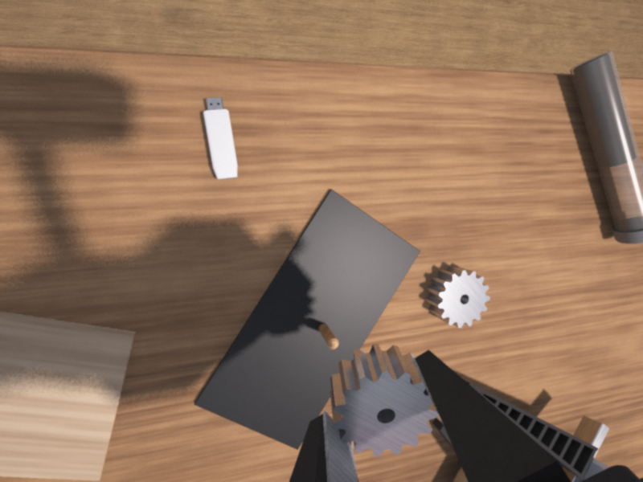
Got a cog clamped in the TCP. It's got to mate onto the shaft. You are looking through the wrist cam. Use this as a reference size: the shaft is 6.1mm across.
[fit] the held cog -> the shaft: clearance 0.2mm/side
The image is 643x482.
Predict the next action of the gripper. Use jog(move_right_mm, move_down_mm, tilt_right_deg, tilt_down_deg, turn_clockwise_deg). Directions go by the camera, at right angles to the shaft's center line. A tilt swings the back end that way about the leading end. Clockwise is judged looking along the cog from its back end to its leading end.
jog(-4.3, 4.2, 10, -11, 0)
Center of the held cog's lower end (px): x=376, y=384
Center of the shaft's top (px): x=333, y=344
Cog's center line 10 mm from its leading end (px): x=382, y=404
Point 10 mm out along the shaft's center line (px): x=339, y=352
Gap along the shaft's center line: 4.81 cm
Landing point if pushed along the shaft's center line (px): x=341, y=336
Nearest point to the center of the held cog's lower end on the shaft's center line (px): x=366, y=395
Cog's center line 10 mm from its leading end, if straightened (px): x=387, y=398
